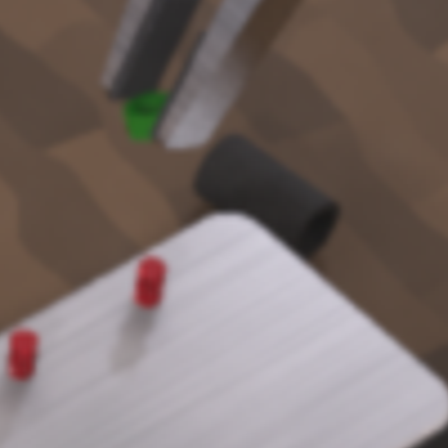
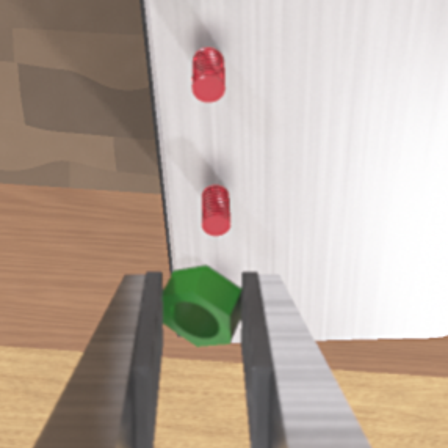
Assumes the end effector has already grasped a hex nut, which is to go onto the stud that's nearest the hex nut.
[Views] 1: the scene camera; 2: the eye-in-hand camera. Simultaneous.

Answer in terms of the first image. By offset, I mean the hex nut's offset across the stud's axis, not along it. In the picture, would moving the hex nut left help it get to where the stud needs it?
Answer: No

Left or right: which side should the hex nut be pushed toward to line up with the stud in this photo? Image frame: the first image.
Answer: right

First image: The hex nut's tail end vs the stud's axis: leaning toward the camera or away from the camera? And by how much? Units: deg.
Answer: away, 16°

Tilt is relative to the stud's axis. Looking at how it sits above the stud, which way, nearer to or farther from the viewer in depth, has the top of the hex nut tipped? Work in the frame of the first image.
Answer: Away from the viewer

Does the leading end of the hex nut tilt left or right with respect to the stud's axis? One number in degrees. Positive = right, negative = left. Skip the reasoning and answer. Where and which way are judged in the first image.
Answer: 15

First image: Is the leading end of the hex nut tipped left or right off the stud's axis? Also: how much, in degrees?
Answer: right, 15°

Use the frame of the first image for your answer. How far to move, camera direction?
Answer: 3.2 mm away from the camera.
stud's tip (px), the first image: (152, 266)
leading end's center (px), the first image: (153, 129)
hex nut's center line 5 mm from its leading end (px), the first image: (150, 105)
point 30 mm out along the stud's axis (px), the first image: (169, 156)
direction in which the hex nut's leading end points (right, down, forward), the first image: [0.20, 0.81, 0.55]
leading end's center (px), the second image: (209, 291)
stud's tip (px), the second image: (208, 90)
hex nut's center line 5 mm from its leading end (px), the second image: (195, 319)
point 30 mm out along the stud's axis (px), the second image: (210, 215)
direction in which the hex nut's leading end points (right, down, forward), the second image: [0.37, -0.57, 0.73]
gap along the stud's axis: 39.4 mm
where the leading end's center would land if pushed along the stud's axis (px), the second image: (207, 112)
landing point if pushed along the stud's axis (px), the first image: (132, 275)
